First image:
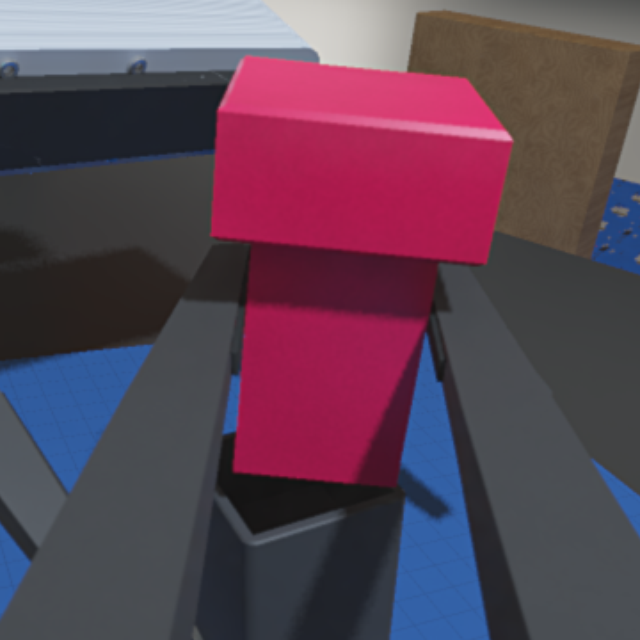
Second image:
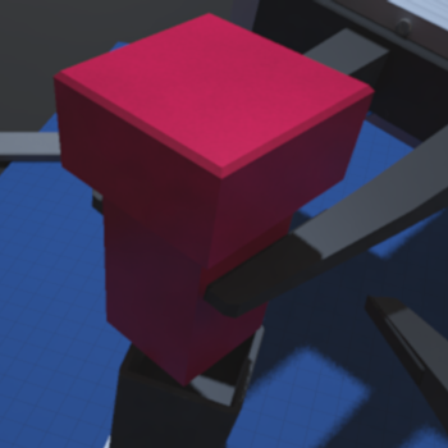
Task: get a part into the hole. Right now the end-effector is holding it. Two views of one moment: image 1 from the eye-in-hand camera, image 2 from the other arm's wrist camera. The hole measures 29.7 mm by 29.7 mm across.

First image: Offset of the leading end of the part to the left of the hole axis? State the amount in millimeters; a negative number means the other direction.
-5
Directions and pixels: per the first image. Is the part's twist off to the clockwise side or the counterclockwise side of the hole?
clockwise
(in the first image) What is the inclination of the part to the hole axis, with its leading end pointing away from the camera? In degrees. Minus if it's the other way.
-2
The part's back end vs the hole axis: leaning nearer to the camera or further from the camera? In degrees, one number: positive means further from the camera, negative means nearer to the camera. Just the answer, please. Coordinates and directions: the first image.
2
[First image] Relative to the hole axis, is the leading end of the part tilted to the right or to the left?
Left
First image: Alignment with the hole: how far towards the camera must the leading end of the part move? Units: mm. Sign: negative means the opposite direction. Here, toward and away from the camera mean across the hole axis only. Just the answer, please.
2
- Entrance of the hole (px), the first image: (290, 469)
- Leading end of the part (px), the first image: (315, 435)
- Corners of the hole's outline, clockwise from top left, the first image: (192, 447), (322, 414), (395, 492), (252, 535)
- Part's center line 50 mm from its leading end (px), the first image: (348, 183)
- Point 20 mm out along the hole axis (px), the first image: (292, 382)
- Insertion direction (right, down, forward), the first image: [-0.01, 0.85, 0.52]
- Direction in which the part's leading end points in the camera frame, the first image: [-0.09, 0.87, 0.49]
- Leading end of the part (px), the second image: (183, 324)
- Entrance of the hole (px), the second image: (195, 348)
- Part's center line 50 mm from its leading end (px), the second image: (204, 155)
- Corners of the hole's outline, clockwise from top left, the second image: (161, 295), (257, 327), (233, 407), (126, 370)
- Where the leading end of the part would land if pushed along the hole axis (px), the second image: (179, 340)
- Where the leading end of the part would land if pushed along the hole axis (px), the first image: (314, 464)
